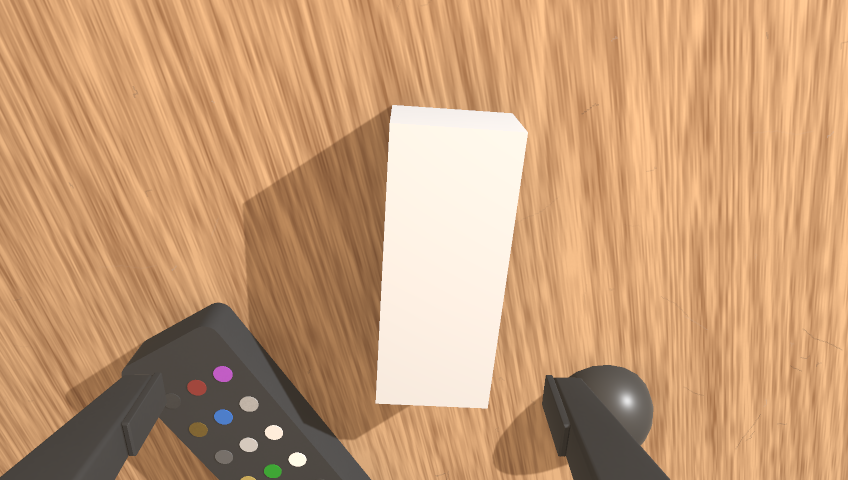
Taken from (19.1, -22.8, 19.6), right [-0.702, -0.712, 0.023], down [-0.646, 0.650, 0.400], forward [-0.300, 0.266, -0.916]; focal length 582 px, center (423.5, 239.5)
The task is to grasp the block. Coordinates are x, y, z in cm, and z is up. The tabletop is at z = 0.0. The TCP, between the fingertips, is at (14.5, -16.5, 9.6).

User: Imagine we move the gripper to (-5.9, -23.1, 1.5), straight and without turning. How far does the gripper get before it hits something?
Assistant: All the way
